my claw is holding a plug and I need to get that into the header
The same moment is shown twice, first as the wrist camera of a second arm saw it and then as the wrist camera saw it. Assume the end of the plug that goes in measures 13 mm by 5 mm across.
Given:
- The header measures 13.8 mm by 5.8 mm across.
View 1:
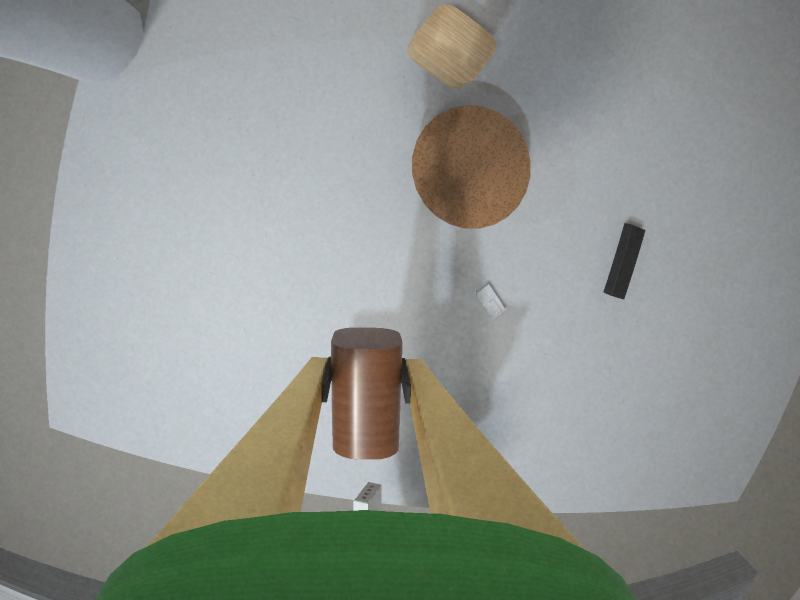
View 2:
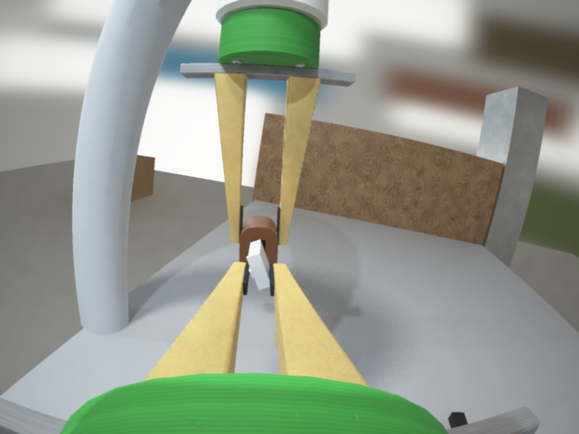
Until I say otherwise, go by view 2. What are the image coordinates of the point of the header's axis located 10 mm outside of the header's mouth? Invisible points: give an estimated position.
(259, 258)
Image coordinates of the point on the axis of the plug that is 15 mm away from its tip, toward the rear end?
(259, 262)
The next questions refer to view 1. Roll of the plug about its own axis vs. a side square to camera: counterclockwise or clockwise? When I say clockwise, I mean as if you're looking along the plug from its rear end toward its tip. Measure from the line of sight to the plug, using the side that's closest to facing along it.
Counterclockwise
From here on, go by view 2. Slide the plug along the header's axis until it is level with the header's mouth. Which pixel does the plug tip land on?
(260, 244)
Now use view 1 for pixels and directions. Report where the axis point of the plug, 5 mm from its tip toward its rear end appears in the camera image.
(367, 504)
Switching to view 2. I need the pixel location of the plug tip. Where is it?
(259, 253)
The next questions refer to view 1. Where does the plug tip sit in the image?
(368, 491)
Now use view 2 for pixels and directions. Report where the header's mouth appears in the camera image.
(259, 252)
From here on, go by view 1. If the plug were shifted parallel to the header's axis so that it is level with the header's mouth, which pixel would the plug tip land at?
(368, 445)
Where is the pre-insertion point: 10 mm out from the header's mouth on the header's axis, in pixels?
(367, 465)
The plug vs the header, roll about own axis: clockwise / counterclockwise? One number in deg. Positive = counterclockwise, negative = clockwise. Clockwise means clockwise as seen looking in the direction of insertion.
21.2
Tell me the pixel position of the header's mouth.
(368, 438)
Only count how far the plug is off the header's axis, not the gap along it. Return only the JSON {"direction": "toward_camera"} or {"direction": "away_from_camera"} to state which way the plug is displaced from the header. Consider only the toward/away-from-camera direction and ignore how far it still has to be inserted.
{"direction": "toward_camera"}
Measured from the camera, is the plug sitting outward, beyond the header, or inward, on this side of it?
Inward
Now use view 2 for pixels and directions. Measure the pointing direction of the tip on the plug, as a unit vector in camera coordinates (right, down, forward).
[-0.08, -0.16, 0.98]
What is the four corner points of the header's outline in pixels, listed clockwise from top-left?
(254, 239), (265, 240), (264, 264), (254, 264)
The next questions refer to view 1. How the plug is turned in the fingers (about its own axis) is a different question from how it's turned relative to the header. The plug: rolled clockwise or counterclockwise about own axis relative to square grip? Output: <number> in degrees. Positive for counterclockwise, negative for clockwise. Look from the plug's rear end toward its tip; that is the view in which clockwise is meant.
21.2
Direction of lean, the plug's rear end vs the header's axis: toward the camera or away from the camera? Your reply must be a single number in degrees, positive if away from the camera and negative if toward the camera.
-1.0
